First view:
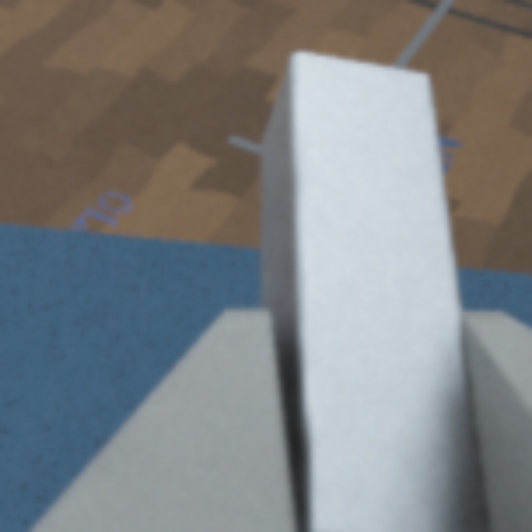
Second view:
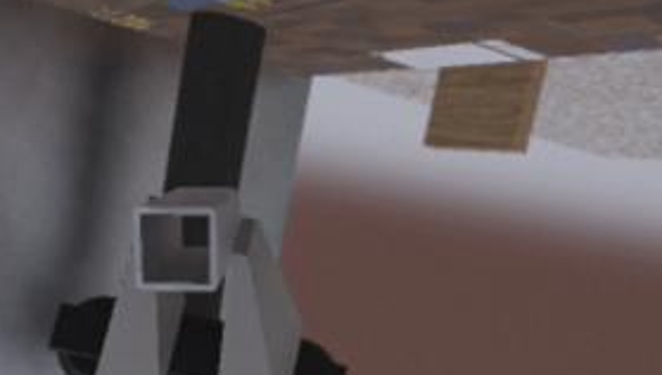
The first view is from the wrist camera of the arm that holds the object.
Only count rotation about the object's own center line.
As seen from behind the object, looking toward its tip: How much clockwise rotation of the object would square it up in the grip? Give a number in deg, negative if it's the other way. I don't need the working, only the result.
-12
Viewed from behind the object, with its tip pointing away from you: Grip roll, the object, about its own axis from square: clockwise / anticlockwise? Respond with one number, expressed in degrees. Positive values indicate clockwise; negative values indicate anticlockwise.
12
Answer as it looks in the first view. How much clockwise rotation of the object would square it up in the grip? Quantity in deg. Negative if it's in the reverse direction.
-12
